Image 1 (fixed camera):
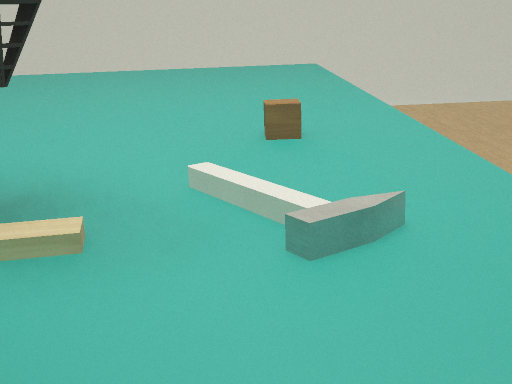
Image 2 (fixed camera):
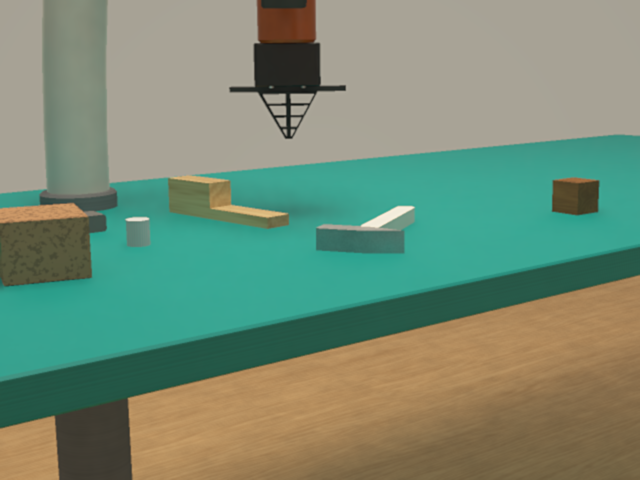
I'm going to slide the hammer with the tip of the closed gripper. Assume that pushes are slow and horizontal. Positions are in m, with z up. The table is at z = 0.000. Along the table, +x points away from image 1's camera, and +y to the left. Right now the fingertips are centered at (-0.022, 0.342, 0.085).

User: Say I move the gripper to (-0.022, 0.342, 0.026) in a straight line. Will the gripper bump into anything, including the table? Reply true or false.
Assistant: false
